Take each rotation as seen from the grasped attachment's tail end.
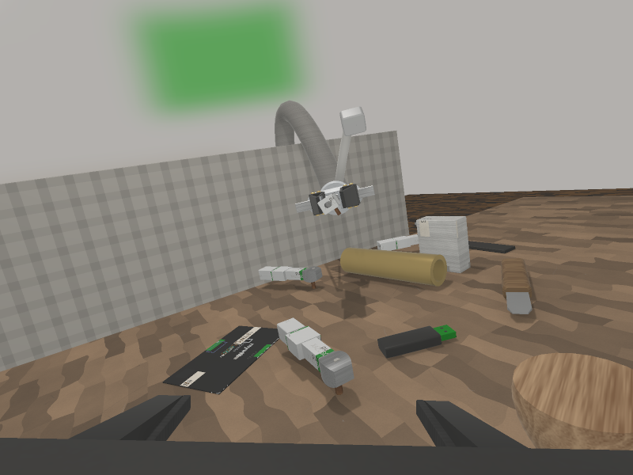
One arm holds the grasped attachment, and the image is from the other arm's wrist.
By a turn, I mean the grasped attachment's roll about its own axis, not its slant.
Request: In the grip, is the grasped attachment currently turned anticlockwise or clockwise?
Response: clockwise
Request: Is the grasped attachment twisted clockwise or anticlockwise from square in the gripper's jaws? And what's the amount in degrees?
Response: 20° clockwise
